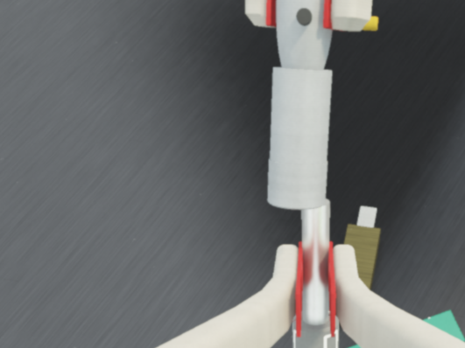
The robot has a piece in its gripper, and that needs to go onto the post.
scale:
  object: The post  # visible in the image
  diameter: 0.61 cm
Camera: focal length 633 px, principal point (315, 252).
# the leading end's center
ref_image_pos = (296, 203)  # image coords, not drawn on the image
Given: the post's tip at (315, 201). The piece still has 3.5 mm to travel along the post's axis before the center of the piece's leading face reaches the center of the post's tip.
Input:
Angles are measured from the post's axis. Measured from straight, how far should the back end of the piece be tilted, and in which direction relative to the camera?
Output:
6°, toward the camera
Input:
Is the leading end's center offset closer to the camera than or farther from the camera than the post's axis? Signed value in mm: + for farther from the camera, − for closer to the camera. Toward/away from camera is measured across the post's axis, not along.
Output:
-10.6
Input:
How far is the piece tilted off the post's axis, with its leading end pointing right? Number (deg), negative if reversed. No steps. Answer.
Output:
-3
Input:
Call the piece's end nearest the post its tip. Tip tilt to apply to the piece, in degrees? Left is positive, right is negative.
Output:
-3°
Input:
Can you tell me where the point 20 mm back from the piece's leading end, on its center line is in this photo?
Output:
(301, 101)
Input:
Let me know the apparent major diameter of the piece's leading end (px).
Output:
57
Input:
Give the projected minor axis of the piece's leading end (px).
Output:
13
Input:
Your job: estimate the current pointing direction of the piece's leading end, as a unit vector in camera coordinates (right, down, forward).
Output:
[-0.06, 0.95, 0.30]
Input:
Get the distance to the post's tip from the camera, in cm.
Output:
13.9 cm
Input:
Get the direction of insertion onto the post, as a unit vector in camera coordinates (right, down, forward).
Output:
[0.00, 0.91, 0.41]
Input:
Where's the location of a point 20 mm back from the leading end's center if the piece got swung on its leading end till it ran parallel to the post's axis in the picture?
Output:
(294, 102)
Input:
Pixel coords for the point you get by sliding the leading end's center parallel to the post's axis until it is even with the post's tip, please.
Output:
(296, 219)
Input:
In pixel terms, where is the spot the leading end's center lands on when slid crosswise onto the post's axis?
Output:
(315, 186)
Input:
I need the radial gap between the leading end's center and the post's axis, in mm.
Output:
11.3
